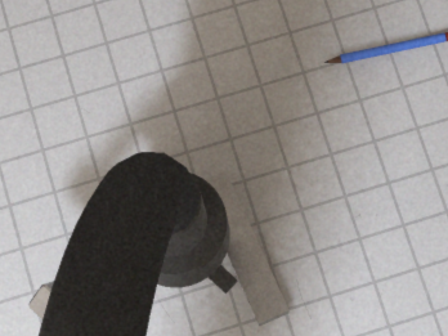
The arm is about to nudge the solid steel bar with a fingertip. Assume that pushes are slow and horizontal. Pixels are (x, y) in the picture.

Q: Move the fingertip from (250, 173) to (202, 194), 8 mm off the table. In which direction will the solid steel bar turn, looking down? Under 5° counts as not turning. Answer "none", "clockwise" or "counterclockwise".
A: counterclockwise
